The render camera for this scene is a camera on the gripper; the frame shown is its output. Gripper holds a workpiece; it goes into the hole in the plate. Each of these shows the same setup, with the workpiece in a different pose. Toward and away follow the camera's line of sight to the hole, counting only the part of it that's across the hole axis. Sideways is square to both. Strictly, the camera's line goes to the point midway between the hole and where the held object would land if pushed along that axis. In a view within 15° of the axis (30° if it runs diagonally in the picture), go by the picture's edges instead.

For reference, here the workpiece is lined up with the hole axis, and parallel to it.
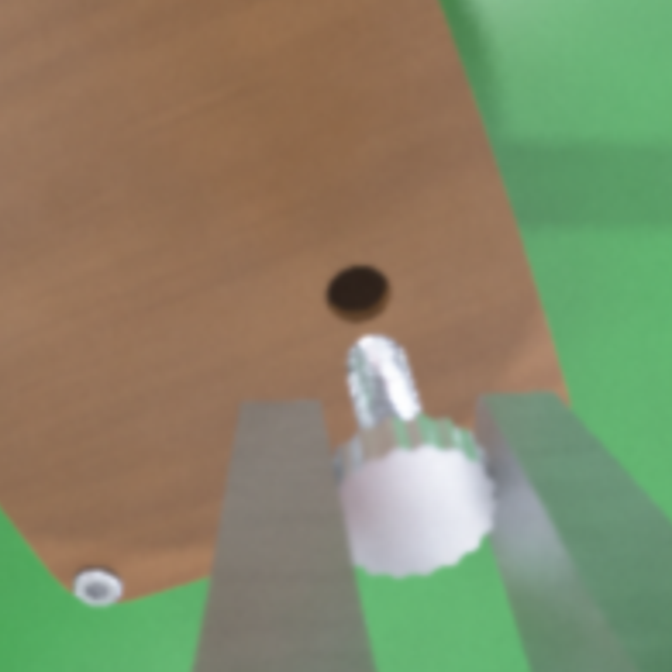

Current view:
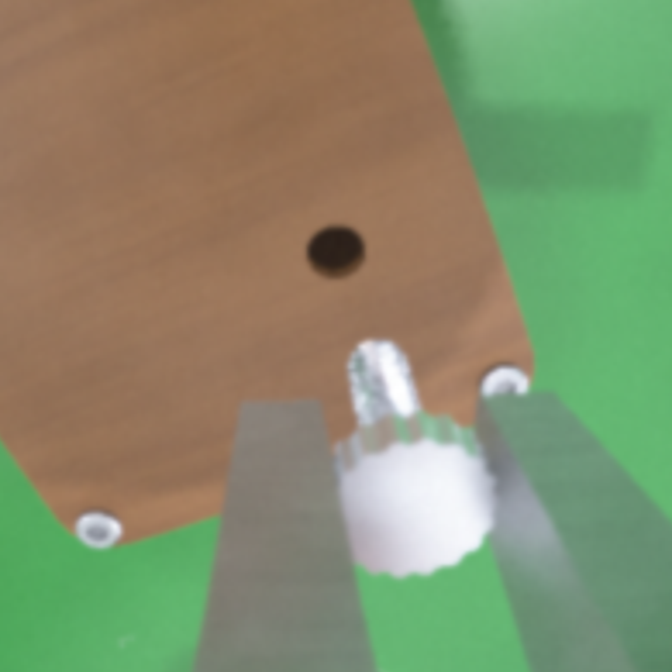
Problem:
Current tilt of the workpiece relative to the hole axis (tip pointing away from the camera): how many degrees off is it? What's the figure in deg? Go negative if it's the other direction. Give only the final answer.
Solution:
2.3
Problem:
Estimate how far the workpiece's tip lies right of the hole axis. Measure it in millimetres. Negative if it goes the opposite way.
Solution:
1.6
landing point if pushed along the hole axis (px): (348, 249)
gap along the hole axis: 26.3 mm

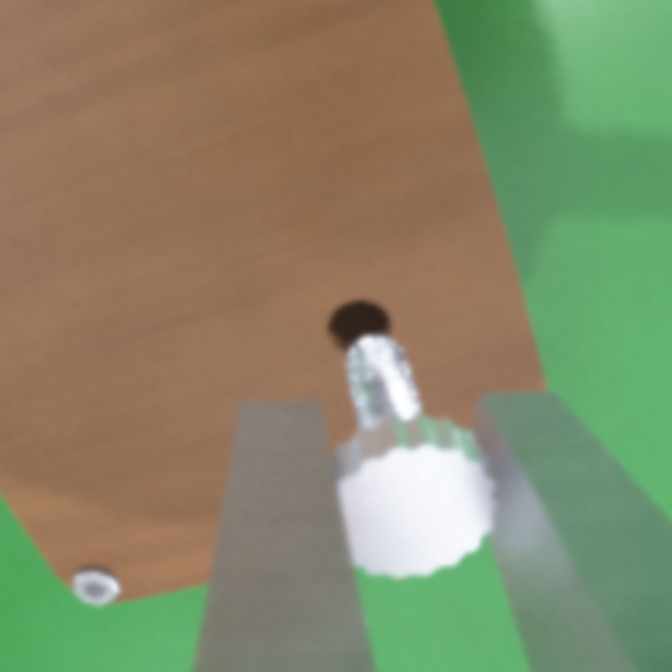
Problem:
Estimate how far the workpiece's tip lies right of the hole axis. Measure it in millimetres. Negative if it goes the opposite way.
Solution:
1.2
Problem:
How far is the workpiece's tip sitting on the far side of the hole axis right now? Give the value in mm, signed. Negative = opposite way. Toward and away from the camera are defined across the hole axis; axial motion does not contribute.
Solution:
-5.3
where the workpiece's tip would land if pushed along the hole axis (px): (365, 287)
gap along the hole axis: 15.5 mm

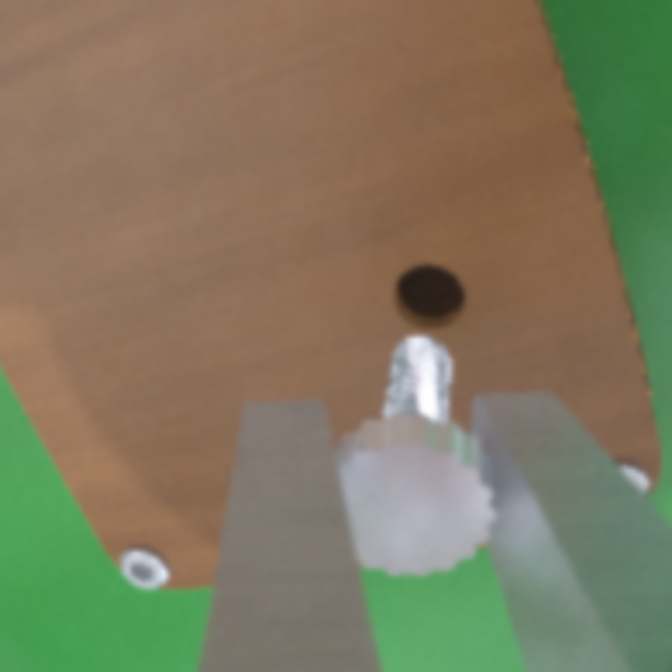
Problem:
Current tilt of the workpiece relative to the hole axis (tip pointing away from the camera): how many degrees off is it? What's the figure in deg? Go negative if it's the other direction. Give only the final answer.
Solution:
-1.2
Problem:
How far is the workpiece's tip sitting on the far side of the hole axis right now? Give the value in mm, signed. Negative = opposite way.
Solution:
4.7
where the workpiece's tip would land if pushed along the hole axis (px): (426, 337)
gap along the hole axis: 5.0 mm

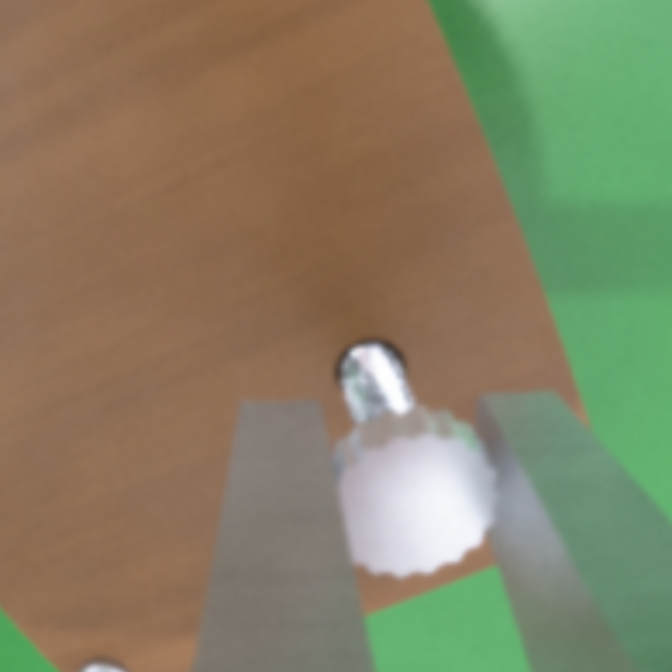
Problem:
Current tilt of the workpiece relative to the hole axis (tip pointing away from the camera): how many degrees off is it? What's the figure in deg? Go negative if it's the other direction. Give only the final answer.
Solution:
3.1
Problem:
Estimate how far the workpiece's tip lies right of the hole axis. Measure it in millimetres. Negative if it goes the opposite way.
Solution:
-0.1
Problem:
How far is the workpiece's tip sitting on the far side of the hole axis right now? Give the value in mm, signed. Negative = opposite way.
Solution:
-0.8
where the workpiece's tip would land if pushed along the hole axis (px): (368, 364)
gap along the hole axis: 1.1 mm

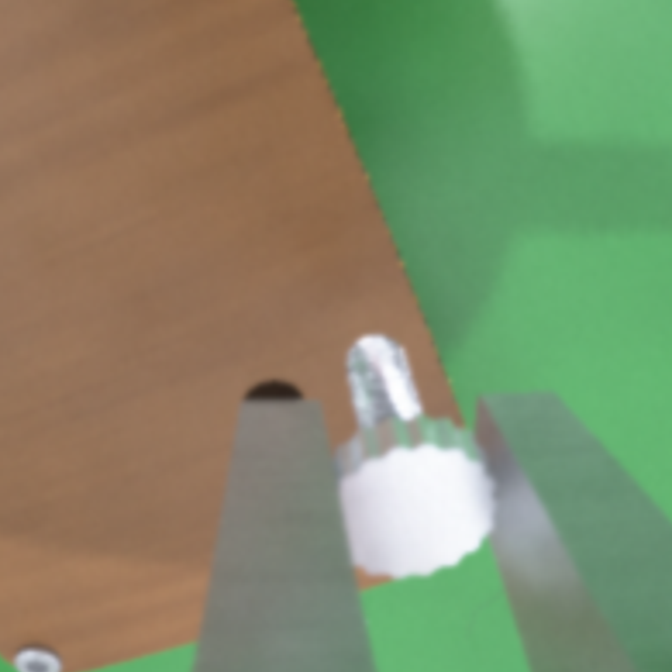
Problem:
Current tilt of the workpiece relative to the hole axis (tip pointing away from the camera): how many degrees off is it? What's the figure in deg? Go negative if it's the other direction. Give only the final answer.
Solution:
0.0
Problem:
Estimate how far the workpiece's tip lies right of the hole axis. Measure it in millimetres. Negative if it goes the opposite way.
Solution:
11.6
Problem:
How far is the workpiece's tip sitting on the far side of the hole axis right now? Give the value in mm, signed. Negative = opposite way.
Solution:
-10.6
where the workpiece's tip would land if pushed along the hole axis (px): (363, 312)
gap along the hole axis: 9.5 mm

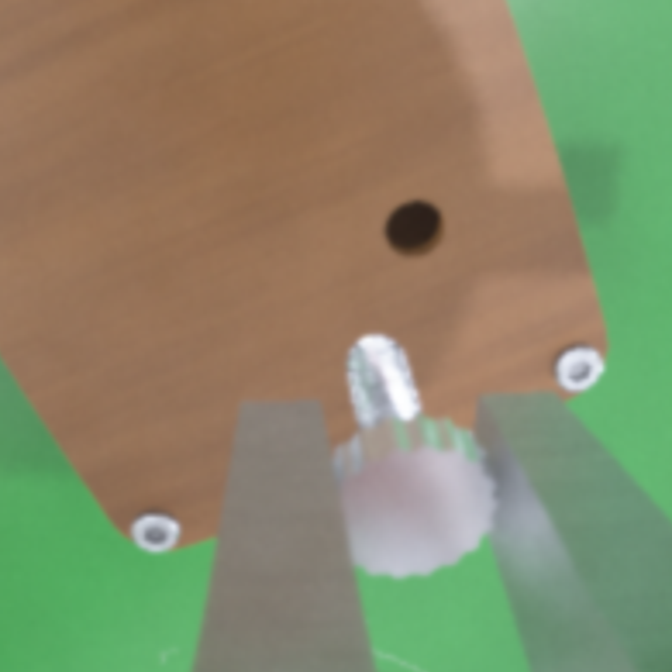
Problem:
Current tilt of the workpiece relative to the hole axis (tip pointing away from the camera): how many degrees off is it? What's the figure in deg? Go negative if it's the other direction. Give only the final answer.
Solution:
-0.9
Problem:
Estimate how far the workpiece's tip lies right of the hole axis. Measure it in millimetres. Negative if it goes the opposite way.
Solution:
-9.6
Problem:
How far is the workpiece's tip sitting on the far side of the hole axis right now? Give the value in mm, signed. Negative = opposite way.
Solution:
0.6
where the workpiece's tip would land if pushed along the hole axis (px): (344, 263)
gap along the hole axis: 22.9 mm
